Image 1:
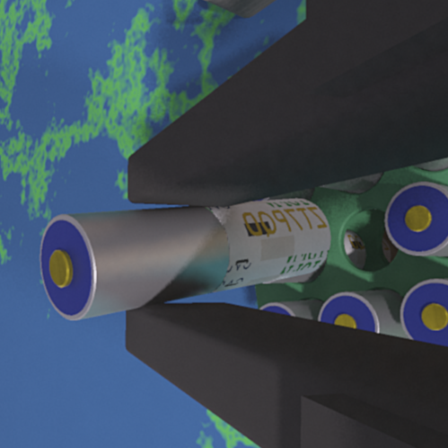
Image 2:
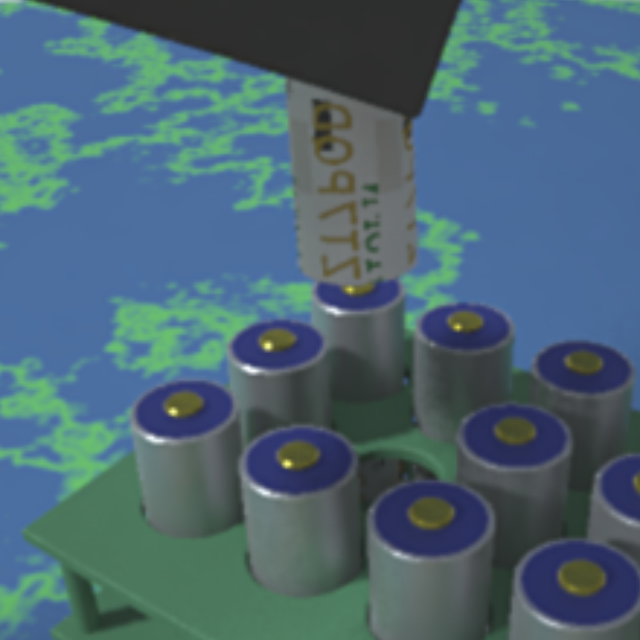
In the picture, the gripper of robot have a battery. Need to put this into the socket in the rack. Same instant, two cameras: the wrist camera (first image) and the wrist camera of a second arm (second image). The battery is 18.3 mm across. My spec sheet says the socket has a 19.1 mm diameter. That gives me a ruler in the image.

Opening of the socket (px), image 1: [368, 240]
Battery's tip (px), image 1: [299, 236]
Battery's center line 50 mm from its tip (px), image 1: [134, 258]
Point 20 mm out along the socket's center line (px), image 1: [332, 237]
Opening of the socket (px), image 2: [389, 478]
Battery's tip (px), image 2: [358, 264]
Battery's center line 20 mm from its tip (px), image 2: [351, 138]
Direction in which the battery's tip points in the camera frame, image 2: [0.02, 0.88, 0.47]
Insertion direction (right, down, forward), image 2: [-0.02, 0.82, 0.57]
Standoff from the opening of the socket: 45 mm
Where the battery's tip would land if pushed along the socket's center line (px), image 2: [364, 492]
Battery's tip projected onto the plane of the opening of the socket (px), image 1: [386, 241]

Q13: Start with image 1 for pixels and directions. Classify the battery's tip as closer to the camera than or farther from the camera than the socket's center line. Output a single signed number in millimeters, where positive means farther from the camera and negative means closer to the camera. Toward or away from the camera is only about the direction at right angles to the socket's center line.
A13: -6

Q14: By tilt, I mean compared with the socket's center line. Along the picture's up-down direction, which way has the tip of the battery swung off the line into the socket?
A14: Upward

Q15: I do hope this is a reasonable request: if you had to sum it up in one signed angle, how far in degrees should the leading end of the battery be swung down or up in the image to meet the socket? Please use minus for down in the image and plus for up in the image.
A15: -7°

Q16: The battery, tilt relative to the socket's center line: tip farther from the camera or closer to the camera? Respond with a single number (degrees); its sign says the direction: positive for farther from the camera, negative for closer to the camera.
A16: -3

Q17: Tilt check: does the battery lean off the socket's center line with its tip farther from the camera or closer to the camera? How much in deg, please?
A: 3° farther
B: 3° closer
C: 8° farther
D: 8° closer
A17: B
